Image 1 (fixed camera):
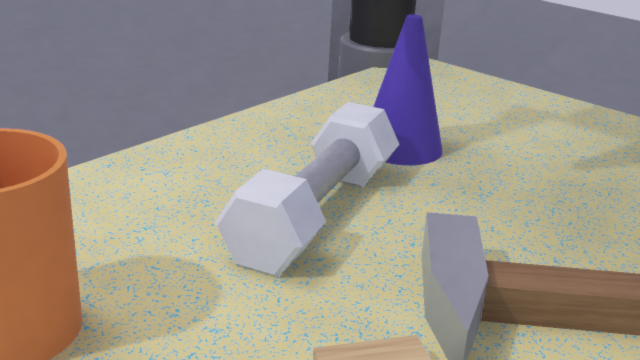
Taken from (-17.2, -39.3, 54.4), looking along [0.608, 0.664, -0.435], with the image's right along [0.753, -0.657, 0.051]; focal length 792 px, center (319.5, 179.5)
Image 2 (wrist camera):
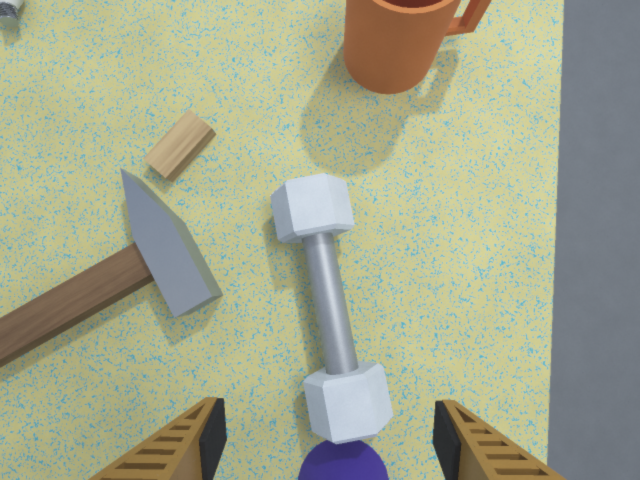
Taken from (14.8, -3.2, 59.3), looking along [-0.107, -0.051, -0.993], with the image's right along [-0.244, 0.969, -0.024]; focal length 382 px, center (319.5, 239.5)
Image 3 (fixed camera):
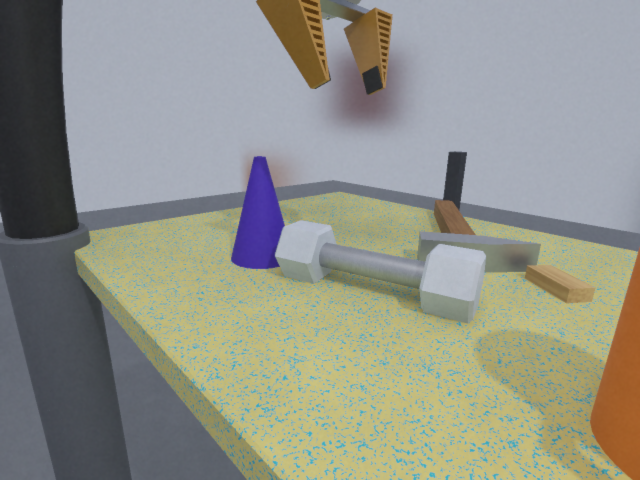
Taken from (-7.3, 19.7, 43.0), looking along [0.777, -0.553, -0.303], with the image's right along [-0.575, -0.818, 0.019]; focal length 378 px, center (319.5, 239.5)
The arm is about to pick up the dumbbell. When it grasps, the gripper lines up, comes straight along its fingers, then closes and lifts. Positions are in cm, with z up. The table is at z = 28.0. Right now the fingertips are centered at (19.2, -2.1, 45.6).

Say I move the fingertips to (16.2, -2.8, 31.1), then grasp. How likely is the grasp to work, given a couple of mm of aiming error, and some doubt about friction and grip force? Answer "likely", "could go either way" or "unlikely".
could go either way
